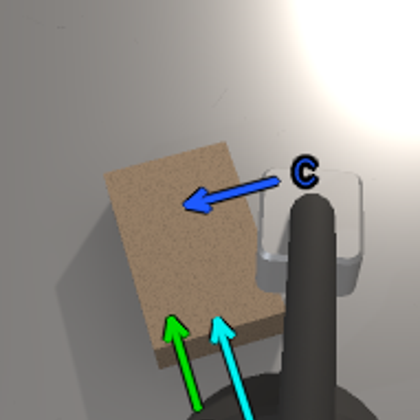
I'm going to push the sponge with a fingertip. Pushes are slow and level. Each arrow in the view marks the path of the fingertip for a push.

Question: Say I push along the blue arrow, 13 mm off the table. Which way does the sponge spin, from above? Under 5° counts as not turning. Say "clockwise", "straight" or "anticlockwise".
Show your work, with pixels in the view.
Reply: The push goes from [275, 181] to [188, 204].
In the view, it goes mostly left.
The center of mass is at [193, 252].
The push's line passes above the center of mass.
Pushing left, above the center of mass, turns it counterclockwise.
Answer: anticlockwise
